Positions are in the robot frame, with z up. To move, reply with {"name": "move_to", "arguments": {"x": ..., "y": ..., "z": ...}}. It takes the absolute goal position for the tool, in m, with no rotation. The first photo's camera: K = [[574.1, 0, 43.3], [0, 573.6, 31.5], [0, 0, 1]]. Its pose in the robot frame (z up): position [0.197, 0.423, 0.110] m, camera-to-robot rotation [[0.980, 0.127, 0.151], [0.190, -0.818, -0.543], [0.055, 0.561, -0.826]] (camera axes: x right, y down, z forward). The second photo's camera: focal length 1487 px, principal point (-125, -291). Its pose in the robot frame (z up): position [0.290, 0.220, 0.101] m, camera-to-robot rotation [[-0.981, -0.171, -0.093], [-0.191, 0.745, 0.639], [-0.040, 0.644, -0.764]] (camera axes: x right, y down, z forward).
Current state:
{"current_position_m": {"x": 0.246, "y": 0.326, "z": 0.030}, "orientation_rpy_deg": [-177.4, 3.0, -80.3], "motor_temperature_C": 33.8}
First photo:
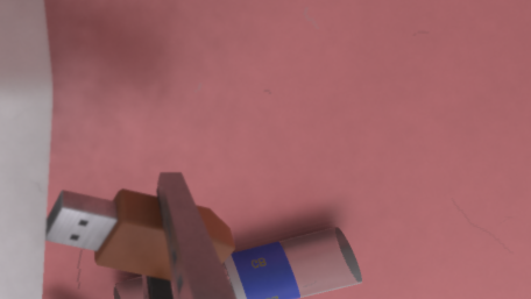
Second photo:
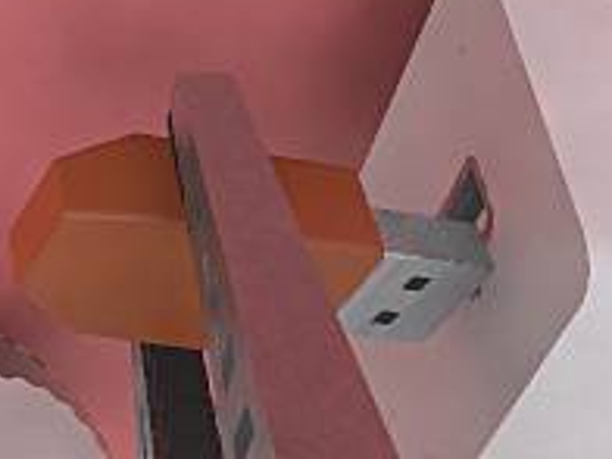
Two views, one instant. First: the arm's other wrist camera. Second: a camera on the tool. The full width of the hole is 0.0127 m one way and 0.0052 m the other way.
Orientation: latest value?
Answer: [-177.4, 3.0, -80.3]

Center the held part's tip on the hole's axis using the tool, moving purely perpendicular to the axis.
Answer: {"name": "move_to", "arguments": {"x": 0.246, "y": 0.326, "z": 0.025}}
